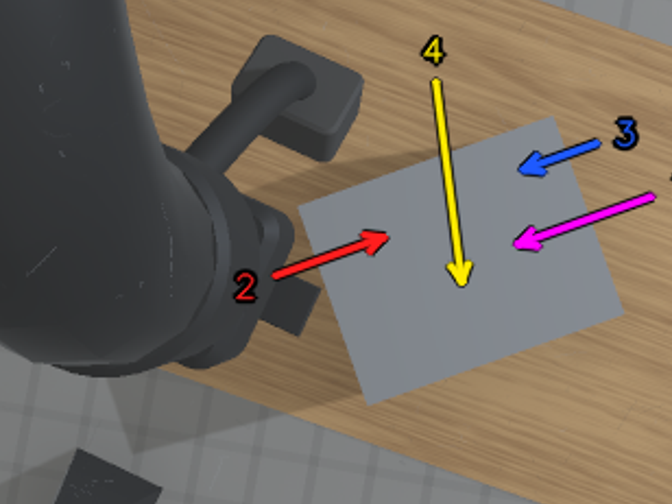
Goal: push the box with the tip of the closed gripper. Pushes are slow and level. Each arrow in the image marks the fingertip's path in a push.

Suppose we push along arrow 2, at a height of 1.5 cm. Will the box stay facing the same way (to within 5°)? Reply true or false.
false

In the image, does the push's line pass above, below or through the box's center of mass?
Above it

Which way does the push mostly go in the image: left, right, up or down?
right
